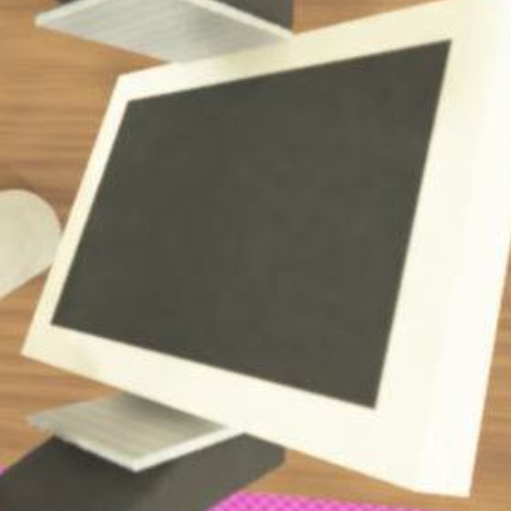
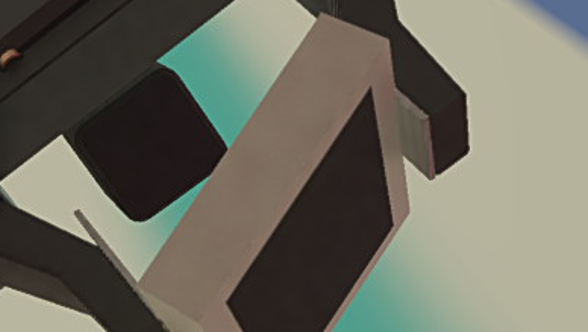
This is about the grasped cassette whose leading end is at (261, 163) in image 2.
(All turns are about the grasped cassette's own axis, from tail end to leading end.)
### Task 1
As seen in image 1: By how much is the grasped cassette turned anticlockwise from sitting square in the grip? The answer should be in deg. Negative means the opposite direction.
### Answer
-20
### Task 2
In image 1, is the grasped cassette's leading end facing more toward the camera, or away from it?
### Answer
Away
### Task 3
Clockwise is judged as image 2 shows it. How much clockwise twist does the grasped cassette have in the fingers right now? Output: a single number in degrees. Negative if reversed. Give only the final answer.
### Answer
-20
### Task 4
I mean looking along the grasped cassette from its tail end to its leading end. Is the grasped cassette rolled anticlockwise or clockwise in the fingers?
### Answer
Clockwise
